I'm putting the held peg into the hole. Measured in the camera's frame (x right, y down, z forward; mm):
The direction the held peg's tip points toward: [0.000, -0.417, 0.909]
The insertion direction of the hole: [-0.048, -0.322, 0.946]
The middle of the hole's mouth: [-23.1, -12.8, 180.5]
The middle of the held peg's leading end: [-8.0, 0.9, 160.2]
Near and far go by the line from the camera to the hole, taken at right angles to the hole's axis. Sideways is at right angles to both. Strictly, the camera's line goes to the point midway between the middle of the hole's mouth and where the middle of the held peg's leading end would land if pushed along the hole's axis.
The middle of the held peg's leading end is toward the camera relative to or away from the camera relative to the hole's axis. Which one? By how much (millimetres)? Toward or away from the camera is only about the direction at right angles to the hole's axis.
4.1 mm away
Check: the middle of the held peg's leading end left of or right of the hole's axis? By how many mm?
14.7 mm right
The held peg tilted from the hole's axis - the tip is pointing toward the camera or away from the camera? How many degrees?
6° toward
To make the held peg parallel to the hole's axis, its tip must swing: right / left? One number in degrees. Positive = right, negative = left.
-2
